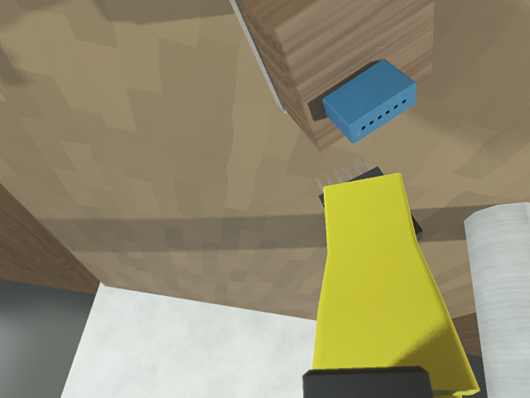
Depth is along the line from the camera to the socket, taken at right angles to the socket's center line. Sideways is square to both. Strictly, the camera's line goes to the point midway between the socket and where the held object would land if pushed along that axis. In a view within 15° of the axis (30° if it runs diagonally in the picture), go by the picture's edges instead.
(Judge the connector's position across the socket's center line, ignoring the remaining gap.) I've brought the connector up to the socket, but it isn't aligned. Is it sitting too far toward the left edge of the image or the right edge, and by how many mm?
The left edge, 17.6 mm
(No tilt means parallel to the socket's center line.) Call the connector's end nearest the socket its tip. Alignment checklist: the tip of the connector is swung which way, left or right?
right
